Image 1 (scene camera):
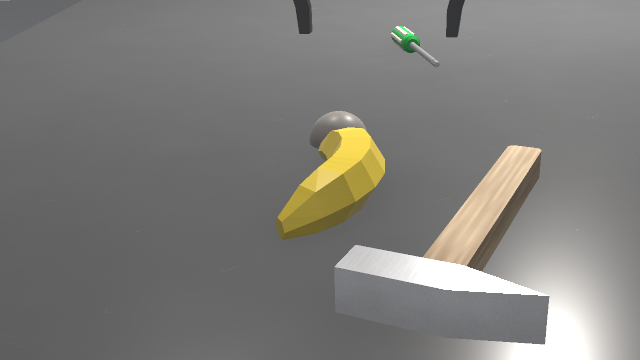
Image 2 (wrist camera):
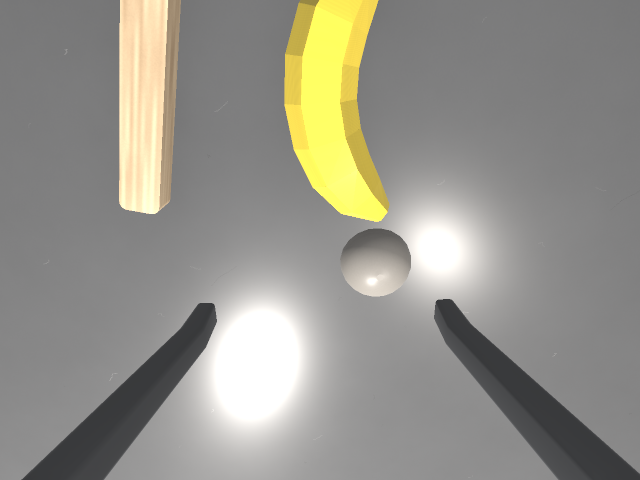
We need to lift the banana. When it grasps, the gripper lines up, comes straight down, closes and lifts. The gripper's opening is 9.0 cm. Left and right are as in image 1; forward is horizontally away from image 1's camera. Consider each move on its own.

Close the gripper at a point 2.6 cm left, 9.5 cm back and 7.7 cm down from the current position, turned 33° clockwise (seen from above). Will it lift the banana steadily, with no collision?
Yes

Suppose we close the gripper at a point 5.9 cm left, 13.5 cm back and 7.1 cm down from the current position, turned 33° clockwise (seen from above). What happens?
It slips out of the fingers as they lift.

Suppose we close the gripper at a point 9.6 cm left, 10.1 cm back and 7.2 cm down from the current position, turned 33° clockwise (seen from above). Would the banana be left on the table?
Yes

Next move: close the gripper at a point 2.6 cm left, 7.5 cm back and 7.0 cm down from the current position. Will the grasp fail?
No

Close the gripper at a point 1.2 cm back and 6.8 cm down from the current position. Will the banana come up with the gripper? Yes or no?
No

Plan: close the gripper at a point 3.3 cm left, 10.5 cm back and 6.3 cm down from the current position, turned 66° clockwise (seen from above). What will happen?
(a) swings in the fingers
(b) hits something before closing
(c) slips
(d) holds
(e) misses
c

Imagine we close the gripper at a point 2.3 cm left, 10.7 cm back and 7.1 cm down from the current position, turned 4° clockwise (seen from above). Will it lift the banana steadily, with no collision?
Yes.

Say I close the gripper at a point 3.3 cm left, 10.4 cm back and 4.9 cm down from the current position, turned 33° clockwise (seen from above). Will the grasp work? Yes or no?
No

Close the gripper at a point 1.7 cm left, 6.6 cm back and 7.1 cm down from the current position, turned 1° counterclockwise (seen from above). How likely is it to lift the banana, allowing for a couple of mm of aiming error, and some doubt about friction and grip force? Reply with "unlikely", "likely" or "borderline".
likely

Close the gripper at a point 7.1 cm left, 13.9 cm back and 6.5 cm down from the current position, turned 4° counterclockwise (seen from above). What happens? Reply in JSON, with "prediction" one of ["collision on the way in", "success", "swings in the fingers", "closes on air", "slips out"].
{"prediction": "closes on air"}

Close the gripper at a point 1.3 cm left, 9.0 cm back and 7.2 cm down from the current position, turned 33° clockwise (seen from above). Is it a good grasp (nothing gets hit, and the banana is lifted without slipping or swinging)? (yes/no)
yes

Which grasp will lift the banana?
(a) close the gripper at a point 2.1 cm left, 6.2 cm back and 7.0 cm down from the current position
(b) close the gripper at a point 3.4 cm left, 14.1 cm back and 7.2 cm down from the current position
(a)
